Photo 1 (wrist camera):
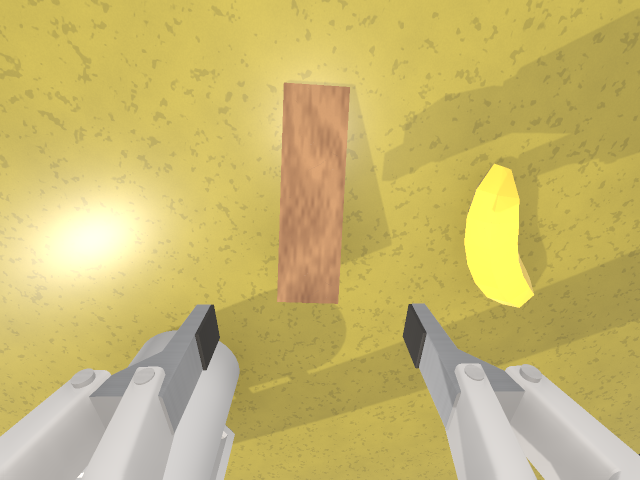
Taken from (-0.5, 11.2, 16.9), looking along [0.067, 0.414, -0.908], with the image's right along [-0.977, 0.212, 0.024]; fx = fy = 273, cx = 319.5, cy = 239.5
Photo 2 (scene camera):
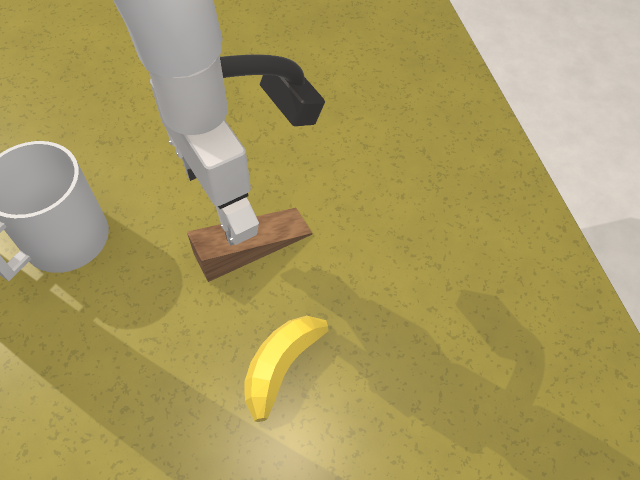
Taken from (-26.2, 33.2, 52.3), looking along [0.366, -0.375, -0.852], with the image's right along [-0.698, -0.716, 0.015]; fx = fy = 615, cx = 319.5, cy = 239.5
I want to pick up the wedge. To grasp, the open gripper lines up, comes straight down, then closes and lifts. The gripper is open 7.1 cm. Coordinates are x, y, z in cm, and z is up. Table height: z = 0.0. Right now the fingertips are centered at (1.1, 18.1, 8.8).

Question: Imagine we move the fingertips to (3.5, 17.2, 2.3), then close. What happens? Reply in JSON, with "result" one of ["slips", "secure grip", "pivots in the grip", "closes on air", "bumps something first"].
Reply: {"result": "bumps something first"}

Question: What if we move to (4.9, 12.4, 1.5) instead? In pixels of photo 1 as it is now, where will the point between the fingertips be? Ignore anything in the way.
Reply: (220, 161)

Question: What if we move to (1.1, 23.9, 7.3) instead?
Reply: (337, 387)

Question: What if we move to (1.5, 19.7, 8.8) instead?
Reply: (310, 353)

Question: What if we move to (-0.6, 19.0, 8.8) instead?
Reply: (358, 331)

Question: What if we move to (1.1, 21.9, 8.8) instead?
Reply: (331, 388)

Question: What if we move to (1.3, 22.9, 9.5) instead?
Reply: (331, 419)

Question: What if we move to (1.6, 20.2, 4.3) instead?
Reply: (311, 297)

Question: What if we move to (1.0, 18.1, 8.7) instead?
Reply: (314, 319)
